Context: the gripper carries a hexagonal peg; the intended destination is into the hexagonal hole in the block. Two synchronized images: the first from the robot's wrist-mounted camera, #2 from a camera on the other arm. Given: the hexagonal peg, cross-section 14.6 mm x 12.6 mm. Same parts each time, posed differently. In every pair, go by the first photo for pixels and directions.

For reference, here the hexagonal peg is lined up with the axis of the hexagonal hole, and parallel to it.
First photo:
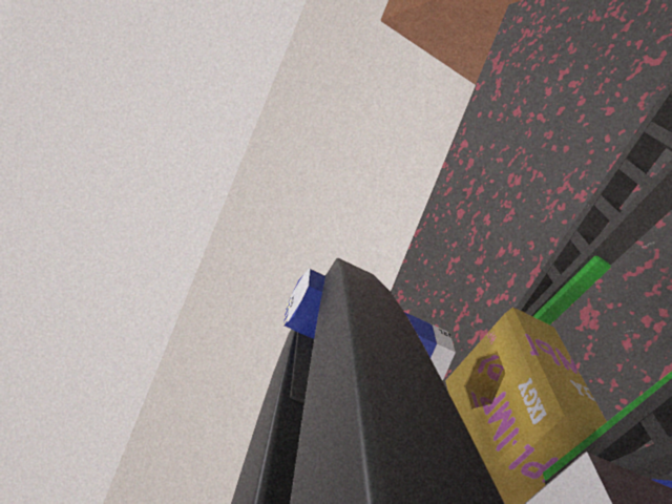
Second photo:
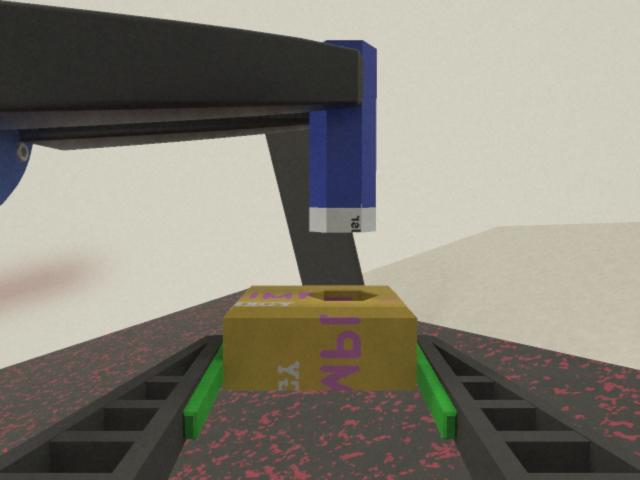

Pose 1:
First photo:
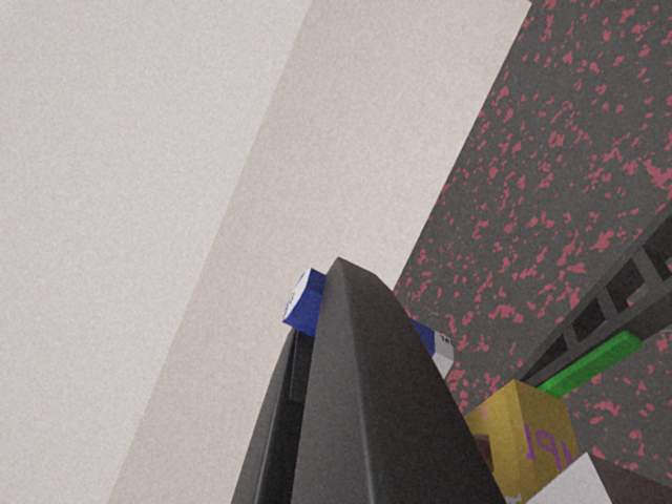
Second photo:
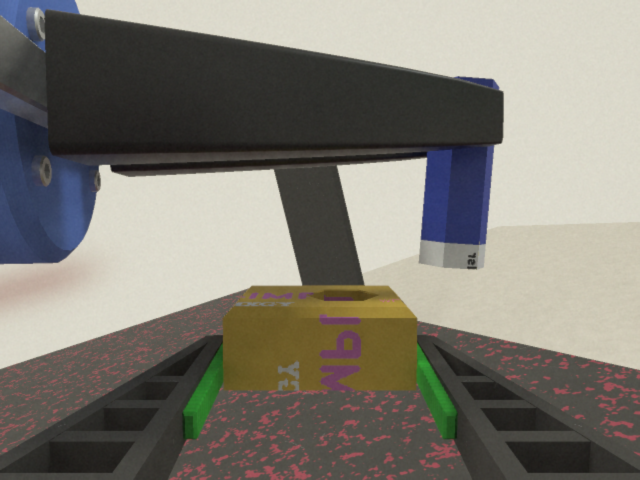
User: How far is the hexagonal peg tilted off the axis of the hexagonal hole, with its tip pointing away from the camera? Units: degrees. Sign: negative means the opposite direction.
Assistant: -3
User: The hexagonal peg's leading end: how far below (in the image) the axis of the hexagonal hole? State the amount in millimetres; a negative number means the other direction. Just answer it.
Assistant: -18.1
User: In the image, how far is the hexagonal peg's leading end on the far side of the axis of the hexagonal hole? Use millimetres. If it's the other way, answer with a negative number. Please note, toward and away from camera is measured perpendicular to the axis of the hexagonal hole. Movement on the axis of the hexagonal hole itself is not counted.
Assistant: 15.6
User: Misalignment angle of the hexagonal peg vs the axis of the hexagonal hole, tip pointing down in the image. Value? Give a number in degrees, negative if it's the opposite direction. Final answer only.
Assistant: 3
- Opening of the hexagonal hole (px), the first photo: (469, 465)
